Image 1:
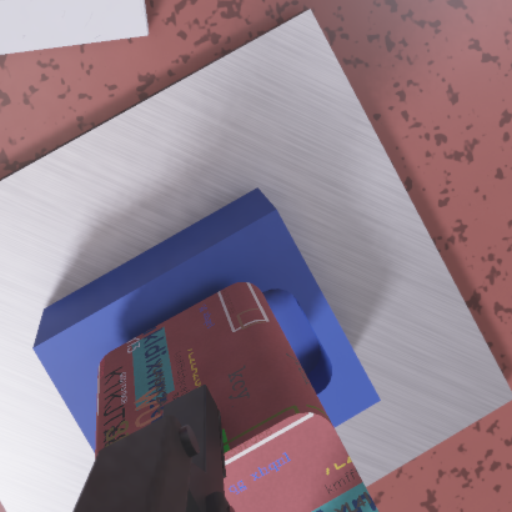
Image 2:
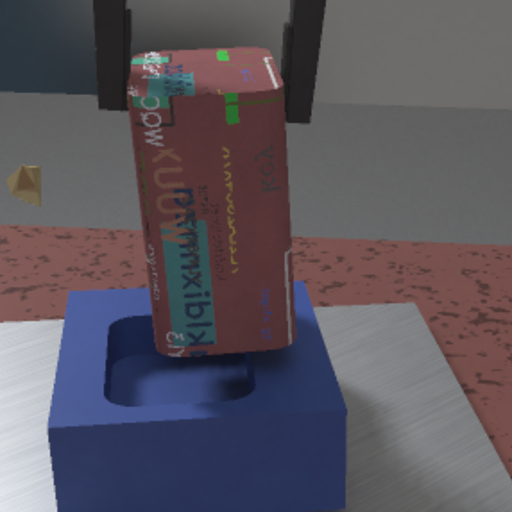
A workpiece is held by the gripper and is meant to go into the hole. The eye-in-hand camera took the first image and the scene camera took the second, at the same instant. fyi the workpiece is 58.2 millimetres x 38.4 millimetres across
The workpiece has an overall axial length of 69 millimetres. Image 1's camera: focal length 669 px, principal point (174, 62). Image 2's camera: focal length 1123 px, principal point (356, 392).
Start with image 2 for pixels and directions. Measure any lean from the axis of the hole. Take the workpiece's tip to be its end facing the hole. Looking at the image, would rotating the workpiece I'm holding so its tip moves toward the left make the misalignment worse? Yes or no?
No
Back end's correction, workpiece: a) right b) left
a
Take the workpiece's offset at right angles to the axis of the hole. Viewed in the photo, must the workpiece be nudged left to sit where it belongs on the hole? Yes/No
Yes
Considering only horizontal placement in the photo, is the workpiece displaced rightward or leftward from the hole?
It's displaced rightward.
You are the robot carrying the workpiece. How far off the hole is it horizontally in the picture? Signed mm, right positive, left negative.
+13 mm
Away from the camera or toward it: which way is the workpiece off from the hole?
away
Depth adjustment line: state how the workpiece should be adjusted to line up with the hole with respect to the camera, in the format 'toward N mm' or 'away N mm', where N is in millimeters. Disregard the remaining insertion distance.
toward 8 mm
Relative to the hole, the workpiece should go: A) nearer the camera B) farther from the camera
A
